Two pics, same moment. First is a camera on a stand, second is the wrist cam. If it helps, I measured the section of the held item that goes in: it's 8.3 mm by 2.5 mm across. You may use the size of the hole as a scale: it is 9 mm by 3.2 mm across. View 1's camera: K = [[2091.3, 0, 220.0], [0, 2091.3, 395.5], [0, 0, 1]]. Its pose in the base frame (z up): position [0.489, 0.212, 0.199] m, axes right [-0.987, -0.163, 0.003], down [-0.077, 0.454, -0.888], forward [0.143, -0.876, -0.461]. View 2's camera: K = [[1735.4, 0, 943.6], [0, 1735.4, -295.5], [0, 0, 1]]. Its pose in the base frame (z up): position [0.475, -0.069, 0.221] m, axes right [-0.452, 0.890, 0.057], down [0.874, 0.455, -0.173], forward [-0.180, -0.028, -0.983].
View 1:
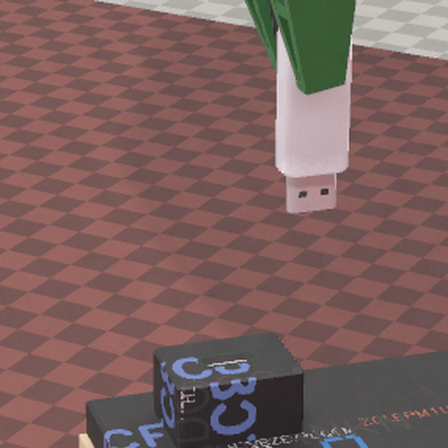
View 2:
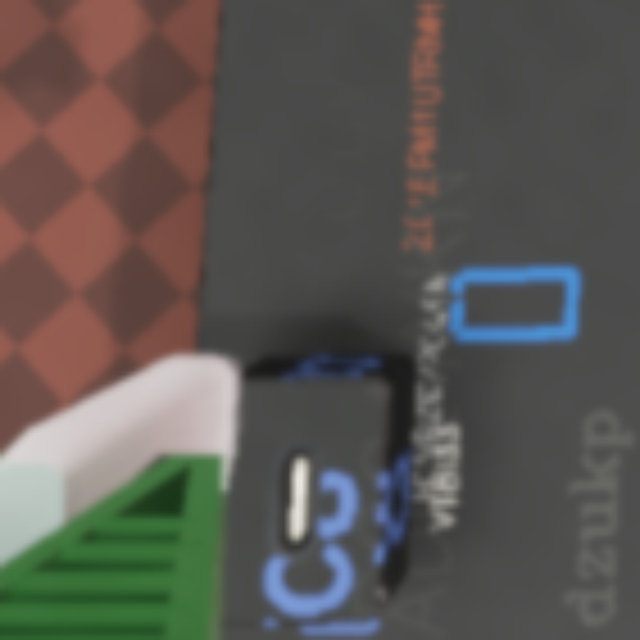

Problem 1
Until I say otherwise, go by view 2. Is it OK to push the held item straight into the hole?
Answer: Not yet. Shift the held item 0.001 m left and 0.013 m toward the bottom of the picture. Then push it straight in.

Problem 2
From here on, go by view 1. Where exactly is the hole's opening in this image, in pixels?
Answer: (227, 358)

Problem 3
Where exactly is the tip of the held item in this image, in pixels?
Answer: (310, 209)

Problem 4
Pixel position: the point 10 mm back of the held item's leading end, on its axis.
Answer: (312, 150)

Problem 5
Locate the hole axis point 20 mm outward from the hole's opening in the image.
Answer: (228, 247)

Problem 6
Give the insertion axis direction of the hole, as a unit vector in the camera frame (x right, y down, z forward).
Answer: [0.00, 0.89, 0.46]

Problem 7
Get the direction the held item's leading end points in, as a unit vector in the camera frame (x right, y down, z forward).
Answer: [0.00, 0.89, 0.46]

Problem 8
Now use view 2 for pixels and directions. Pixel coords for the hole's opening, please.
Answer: (295, 501)

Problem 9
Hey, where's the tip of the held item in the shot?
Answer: (223, 410)

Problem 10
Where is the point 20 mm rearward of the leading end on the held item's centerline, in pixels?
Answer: (121, 476)

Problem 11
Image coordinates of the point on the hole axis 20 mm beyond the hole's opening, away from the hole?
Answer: (219, 569)

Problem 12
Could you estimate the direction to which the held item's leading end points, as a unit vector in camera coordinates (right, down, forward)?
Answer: [-0.06, 0.17, 0.98]

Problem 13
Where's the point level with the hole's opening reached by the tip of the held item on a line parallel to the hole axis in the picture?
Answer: (318, 349)

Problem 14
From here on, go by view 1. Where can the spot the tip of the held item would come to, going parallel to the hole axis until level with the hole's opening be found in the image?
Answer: (307, 351)

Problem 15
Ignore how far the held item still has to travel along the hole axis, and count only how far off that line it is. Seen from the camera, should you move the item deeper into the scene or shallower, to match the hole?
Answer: Shallower
